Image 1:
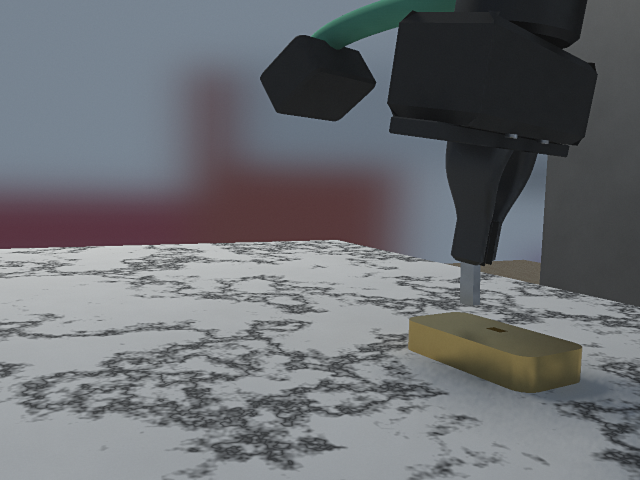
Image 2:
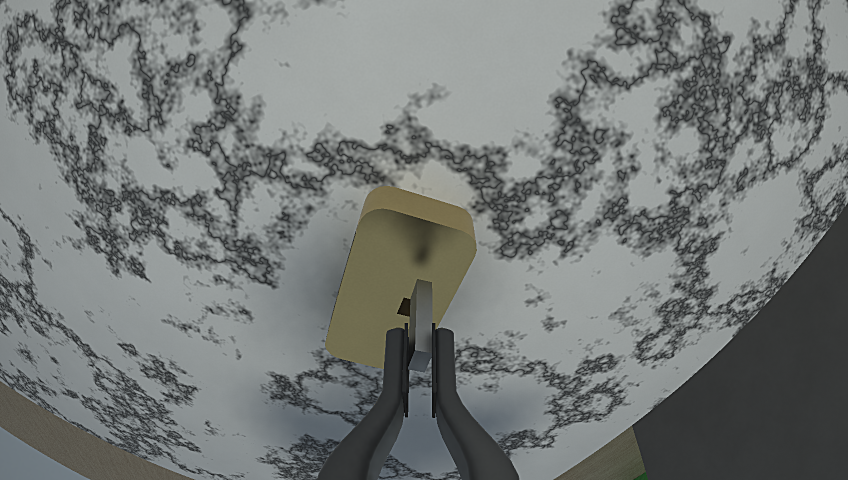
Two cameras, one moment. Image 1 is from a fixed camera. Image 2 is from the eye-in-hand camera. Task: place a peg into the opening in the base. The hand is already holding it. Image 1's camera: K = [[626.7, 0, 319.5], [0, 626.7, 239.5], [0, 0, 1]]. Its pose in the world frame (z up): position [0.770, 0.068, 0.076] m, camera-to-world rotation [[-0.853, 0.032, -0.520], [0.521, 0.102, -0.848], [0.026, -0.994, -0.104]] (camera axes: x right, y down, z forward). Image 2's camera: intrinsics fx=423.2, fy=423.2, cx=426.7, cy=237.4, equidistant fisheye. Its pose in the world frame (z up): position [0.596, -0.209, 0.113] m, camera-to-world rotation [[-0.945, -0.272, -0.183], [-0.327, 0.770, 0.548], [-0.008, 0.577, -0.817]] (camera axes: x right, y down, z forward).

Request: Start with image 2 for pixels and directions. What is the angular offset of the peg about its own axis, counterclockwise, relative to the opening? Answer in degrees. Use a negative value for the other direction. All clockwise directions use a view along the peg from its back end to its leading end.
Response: 3
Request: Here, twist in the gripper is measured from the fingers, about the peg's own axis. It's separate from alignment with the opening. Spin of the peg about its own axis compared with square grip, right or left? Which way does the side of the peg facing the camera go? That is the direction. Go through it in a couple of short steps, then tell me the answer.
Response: Across its leading end, its midline runs from (413, 288) to (428, 291)
Square in the fingers, that would run from (413, 290) to (428, 290)
So it's rolled about 16° right
Answer: Right
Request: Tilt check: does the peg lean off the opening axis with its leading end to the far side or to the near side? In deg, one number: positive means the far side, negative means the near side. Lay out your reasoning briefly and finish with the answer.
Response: If it were straight, the peg would be seen about 42° from end-on
It's seen about 40° from end-on
Its back end leans 42 - 40 = 2° to the near side, so its leading end points to the far side
Answer: 2
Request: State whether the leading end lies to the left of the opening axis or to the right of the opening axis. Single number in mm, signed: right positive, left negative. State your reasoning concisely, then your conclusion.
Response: Leading end at (421, 290), opening at (407, 307)
Gap along the axis ≈ 8.0 mm
Pushed straight in, it lands at (421, 272)
Its miss has a component of 12.7 px right
Scale that way ≈ 3.14 px/mm
Offset = 12.7 / 3.14 = 4.0 mm
Answer: 4.0
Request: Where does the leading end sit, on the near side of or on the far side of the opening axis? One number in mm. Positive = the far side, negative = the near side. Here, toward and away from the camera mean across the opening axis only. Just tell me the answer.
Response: -15.3
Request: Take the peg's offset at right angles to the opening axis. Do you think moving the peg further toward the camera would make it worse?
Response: Yes
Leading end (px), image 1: (469, 304)
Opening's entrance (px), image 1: (496, 329)
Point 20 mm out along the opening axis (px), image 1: (499, 282)
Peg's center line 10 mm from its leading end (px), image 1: (470, 281)
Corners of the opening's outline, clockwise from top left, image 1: (485, 328), (493, 327), (508, 331), (499, 332)
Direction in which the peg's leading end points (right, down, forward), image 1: [0.01, 1.00, 0.07]
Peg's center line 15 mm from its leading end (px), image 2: (420, 326)
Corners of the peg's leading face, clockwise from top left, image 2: (417, 278), (432, 282), (425, 301), (410, 298)
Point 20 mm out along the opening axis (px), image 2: (404, 354)
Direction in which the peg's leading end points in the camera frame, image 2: [0.00, -0.54, 0.84]
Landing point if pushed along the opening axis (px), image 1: (469, 321)
